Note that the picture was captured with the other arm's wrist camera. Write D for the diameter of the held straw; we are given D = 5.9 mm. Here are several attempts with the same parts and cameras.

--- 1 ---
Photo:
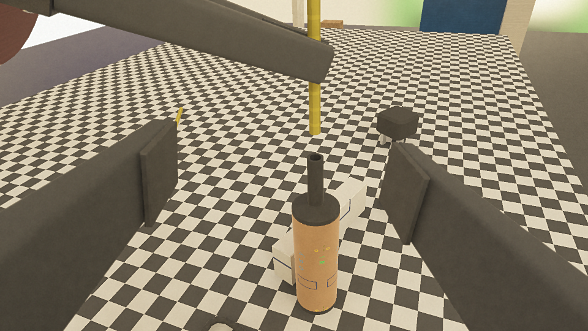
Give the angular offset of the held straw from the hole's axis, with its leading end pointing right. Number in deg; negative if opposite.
0
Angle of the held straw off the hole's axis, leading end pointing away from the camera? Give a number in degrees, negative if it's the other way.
0
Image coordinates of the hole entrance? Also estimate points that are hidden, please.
(315, 157)
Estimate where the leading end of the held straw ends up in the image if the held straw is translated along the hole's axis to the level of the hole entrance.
(315, 157)
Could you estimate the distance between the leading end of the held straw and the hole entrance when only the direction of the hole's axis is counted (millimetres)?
15 mm

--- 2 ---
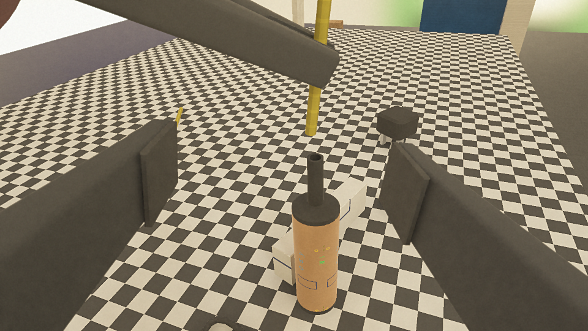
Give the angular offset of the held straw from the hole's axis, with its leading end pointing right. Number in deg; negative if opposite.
-6
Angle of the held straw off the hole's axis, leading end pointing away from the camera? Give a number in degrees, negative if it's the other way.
4
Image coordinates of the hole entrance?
(315, 157)
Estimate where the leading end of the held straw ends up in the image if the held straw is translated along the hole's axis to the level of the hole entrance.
(311, 157)
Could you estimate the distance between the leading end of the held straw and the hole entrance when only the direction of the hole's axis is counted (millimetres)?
15 mm

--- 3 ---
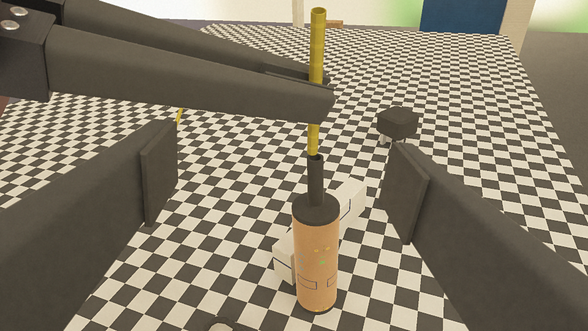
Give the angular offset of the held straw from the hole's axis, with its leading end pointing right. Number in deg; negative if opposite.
-2
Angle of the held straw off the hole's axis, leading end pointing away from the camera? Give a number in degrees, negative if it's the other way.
17
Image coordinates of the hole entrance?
(315, 157)
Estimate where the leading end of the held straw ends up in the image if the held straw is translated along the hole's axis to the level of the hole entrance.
(312, 157)
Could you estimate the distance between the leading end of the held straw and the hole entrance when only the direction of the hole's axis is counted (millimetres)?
4 mm

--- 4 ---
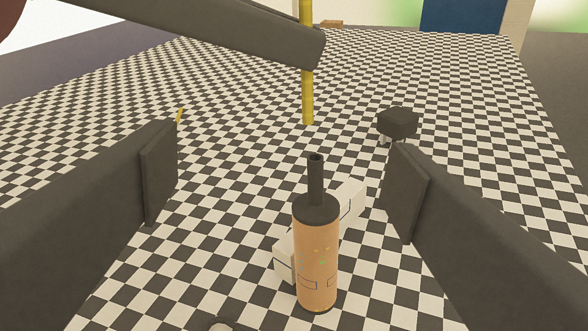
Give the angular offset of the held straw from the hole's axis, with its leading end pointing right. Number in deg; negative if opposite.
0
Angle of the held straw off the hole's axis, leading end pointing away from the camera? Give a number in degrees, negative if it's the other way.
0
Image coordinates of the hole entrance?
(315, 157)
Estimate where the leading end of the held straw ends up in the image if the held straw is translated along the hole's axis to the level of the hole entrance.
(308, 157)
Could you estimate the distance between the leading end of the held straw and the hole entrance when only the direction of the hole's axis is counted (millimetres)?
21 mm

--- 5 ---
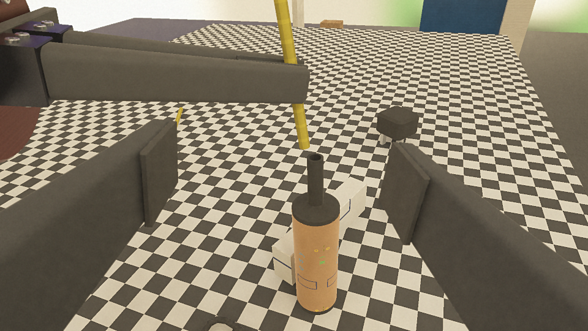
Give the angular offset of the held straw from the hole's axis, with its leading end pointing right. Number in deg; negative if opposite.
7
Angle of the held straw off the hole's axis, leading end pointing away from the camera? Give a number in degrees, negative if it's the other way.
1
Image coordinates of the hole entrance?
(315, 157)
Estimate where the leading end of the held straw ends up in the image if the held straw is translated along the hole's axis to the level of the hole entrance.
(304, 155)
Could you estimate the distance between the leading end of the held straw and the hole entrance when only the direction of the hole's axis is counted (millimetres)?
6 mm

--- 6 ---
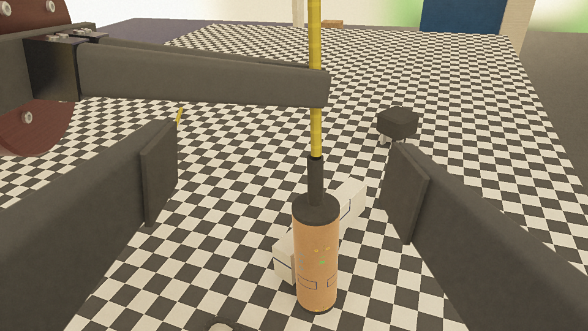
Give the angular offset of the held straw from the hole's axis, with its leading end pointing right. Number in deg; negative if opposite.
0
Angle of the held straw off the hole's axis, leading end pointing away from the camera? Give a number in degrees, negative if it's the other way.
-5
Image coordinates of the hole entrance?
(315, 157)
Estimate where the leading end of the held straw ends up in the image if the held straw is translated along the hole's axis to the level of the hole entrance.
(316, 158)
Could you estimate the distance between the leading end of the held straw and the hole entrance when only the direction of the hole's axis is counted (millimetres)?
3 mm
